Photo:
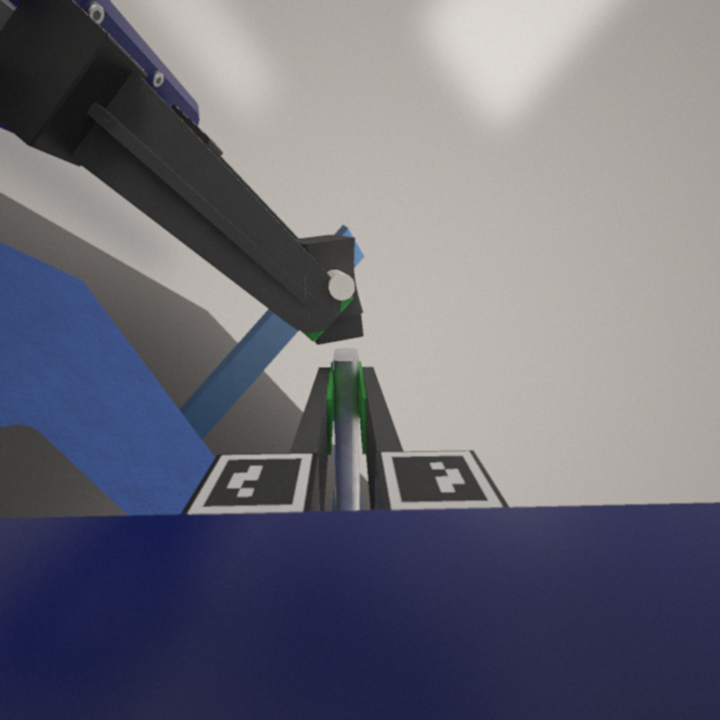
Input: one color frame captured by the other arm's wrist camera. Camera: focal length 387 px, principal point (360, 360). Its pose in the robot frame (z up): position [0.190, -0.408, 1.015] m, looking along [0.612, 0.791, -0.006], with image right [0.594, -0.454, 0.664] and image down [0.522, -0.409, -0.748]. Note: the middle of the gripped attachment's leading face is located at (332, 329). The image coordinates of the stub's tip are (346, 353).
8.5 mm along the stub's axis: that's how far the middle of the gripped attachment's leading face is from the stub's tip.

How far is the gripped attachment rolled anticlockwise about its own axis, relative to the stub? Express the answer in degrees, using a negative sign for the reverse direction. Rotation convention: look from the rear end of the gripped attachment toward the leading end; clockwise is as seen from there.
12

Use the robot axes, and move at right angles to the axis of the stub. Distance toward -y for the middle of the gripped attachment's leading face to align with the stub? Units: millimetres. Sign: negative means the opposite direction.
5

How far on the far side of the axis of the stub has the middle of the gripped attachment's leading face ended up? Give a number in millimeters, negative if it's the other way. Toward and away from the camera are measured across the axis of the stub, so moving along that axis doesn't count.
3

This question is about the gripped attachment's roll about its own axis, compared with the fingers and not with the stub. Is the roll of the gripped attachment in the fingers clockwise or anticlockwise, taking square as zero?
anticlockwise

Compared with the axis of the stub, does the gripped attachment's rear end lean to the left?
yes

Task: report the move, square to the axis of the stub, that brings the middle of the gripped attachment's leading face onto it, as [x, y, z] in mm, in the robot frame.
[1.7, -4.5, 2.9]

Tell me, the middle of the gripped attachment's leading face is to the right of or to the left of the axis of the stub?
left

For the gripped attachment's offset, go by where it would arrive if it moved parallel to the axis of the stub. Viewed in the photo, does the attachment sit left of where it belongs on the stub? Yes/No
Yes

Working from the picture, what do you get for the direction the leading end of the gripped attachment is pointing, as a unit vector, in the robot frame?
[0.77, -0.15, -0.62]

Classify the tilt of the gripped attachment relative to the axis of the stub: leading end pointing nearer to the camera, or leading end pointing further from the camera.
further

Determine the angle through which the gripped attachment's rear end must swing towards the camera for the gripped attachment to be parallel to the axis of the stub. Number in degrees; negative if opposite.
-8

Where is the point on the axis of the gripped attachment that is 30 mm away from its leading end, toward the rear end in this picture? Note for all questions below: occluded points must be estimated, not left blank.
(320, 243)

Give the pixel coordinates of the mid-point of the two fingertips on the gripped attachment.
(335, 313)

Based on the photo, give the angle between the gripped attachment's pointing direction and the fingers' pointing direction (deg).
41 degrees

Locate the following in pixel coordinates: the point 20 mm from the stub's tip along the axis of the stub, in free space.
(345, 297)

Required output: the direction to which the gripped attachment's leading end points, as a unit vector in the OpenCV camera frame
[0.11, 0.93, 0.35]

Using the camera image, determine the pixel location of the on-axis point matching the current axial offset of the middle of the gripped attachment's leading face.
(345, 330)

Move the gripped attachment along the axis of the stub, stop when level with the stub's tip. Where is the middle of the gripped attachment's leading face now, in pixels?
(332, 352)
